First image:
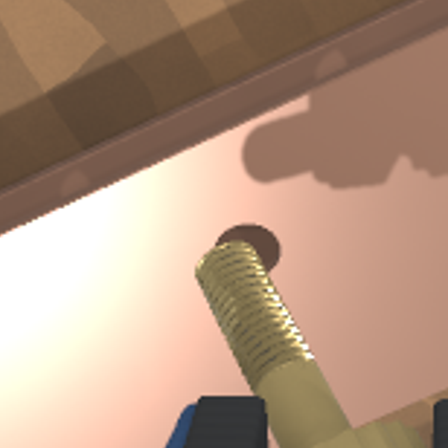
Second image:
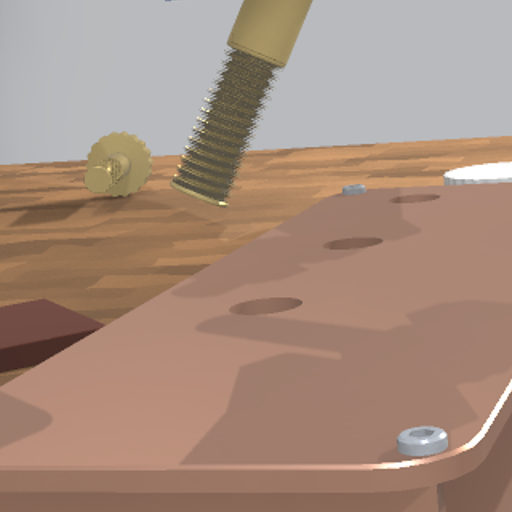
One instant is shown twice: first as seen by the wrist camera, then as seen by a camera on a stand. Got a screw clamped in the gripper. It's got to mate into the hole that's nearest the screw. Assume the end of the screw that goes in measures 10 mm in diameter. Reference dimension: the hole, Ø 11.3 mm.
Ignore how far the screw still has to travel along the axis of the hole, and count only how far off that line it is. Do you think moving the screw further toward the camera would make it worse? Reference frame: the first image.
Yes

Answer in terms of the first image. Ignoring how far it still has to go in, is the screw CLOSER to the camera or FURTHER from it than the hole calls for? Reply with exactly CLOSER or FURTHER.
CLOSER

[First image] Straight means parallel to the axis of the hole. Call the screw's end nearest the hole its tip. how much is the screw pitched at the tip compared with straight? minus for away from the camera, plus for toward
+16°

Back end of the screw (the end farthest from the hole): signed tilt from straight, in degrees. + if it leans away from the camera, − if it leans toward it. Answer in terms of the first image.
16°

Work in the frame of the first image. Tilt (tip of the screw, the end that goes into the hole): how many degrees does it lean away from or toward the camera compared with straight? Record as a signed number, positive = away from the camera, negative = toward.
-16°

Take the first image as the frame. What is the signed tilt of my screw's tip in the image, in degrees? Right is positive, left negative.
-23°

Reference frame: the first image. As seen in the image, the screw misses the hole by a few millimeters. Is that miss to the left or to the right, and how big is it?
To the left, 3.6 mm
